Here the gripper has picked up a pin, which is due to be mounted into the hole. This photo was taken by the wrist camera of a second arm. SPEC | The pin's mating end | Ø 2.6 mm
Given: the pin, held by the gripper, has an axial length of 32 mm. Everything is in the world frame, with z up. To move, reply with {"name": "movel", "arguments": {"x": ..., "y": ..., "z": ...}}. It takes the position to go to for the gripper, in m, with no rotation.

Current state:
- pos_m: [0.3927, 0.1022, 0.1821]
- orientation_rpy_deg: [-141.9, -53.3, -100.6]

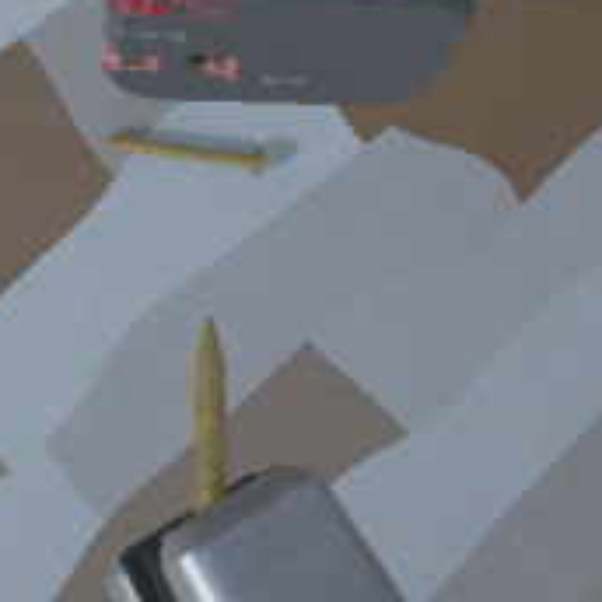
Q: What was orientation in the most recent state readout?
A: [-141.9, -53.3, -100.6]
